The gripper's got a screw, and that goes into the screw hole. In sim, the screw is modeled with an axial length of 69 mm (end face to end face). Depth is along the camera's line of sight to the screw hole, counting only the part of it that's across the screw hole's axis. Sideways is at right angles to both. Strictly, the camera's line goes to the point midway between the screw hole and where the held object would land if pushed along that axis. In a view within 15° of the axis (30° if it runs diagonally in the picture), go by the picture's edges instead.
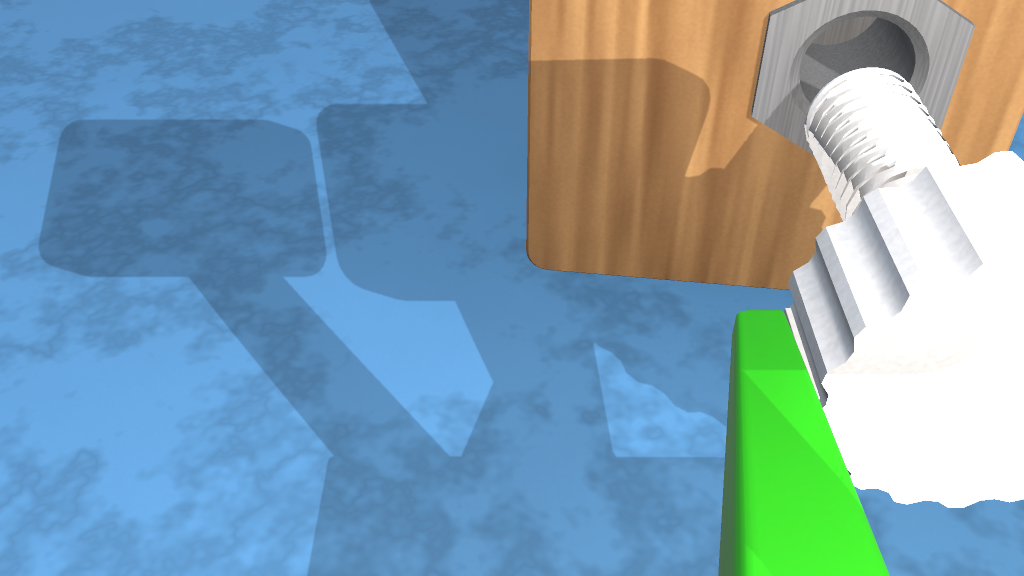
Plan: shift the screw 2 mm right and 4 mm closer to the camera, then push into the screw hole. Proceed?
No. Tilt the screw's tail end 6° left and 5° closer to the camera, pivoting on its leading end. Then make that move, and guide it straight in.

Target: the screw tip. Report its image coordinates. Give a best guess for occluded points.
(858, 113)

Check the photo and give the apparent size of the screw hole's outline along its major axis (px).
120 px

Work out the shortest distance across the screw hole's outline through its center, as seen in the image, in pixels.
97 px

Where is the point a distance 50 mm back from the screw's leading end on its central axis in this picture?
(954, 295)

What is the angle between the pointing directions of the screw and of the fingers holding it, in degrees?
0°

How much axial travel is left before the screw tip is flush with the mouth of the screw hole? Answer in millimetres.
7 mm

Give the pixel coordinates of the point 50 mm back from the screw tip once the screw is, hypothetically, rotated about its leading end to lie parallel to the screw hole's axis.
(911, 286)

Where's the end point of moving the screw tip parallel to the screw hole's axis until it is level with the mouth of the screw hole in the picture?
(852, 95)
